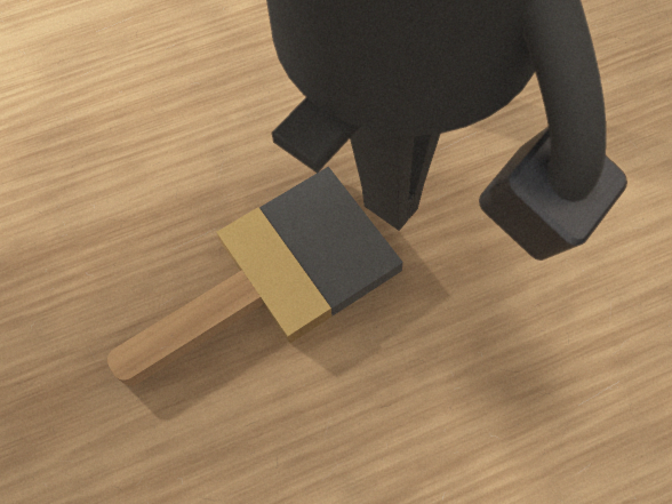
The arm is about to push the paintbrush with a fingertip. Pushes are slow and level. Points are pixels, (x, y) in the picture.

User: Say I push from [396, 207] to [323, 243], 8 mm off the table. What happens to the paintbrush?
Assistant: It slides along with almost no turn.
